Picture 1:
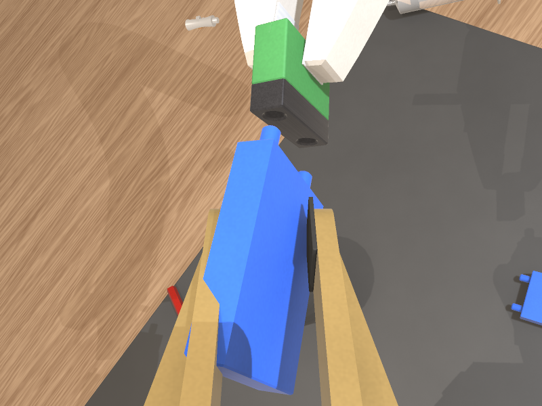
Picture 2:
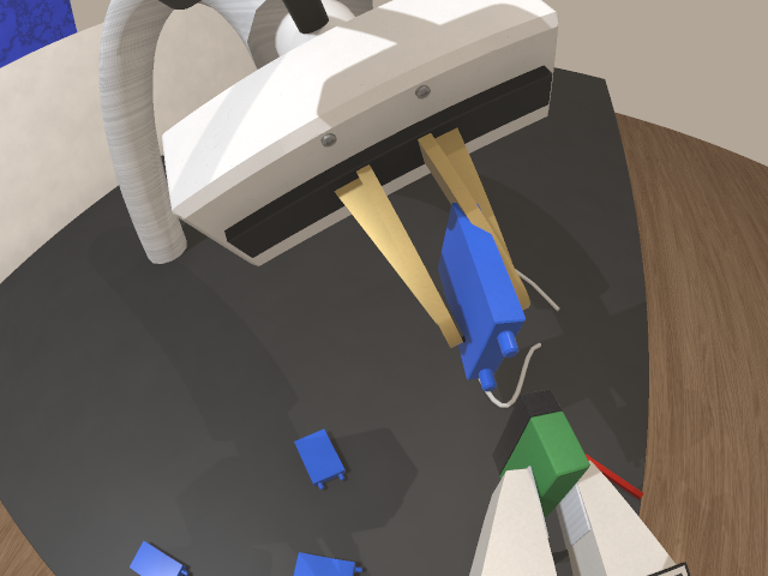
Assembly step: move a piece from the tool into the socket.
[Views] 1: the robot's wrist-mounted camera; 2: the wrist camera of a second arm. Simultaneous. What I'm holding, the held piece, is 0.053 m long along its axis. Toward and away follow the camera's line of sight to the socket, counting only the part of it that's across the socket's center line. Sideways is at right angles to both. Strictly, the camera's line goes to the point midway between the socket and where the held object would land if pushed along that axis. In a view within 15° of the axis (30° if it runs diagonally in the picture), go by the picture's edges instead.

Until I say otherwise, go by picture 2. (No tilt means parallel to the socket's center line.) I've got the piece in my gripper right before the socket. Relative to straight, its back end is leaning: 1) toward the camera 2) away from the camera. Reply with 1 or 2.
1
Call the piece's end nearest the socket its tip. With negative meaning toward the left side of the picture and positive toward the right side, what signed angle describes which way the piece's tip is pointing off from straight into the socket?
-8.2°
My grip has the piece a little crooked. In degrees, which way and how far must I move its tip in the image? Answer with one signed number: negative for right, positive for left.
-8.2°
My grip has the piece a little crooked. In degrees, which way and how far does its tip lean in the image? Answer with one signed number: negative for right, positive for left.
8.2°
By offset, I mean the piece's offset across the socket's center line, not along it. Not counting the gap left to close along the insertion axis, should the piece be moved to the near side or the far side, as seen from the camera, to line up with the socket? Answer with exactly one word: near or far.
far
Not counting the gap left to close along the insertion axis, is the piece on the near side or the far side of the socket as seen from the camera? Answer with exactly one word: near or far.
near
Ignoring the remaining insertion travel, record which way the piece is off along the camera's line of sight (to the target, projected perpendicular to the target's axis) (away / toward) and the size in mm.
Toward, 12 mm
